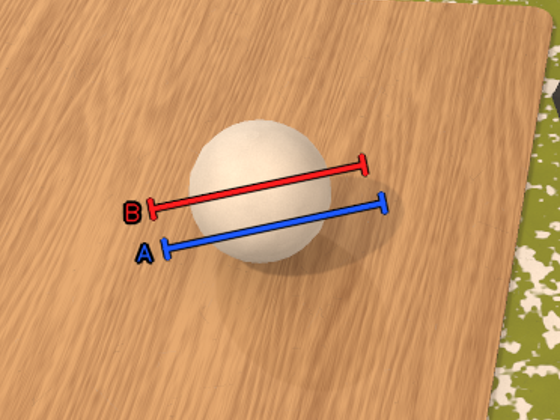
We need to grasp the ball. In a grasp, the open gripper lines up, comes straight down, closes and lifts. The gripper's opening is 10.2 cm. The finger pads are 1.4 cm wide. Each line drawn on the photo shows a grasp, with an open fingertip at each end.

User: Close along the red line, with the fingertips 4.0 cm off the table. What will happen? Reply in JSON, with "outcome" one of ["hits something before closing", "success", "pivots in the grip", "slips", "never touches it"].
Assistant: {"outcome": "success"}
